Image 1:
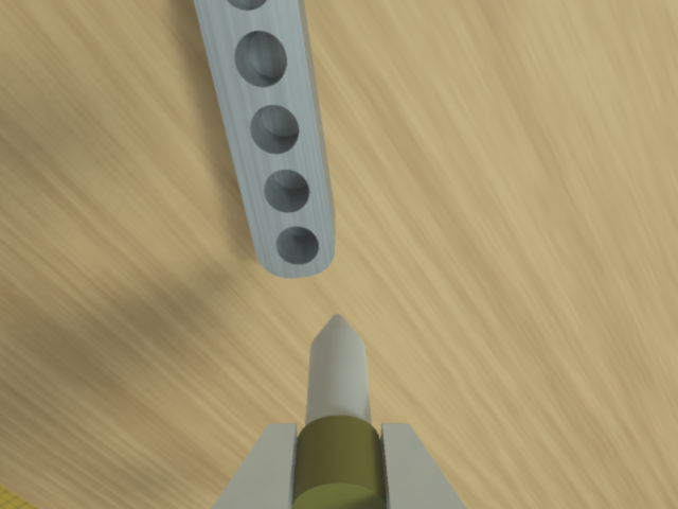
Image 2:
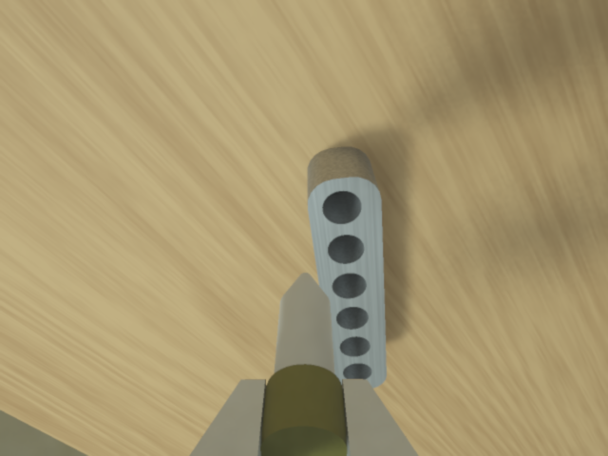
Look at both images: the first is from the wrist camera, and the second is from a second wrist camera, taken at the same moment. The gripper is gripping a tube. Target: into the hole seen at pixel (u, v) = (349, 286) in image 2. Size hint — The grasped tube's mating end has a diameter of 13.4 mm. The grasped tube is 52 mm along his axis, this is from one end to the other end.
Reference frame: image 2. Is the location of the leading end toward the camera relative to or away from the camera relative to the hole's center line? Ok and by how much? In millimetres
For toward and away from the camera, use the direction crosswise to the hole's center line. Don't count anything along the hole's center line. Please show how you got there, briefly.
Image 2: leading end at (305, 277), hole at (349, 286)
Image 1: leading end at (337, 319), hole at (274, 130)
Let g be the gap along the axis, d the offset away from image 2's camera, and s the offset to the right in image 2
s ≈ -14.9 mm
In image 2 it looks -4.1 mm out along the axis: 0.68 g + 0.73 d + 0.05 s = -4.1
In image 1 it looks 34.0 mm out along the axis: 0.26 g - 0.77 d + 0.59 s = 34.0
Solving: g = 40.2 mm, d = -42.0 mm
So: 42.0 mm toward
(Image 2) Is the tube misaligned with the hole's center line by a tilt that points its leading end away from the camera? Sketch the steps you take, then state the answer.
If it were straight, the tube would be seen about 41° from end-on
It's seen about 38° from end-on
Its tail end leans 41 - 38 = 3° toward the camera, so its leading end points away from the camera
So: yes
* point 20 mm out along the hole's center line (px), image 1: (265, 147)
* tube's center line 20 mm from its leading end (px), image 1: (338, 374)
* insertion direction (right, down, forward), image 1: [0.00, -0.47, 0.88]
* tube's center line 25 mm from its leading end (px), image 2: (304, 342)
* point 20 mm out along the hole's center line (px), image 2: (354, 321)
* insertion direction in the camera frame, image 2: [0.00, -0.56, 0.83]
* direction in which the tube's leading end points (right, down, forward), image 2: [0.01, -0.52, 0.85]
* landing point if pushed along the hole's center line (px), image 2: (305, 205)
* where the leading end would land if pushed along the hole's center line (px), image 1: (337, 248)
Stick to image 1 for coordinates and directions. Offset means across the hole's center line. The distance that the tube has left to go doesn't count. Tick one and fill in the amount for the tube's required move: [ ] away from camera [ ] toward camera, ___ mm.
Toward camera, 36.1 mm
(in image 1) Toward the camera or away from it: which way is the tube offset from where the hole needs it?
Away
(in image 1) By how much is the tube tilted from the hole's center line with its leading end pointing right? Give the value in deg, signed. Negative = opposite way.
-1
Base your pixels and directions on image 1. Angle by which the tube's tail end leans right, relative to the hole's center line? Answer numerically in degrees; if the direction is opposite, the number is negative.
1
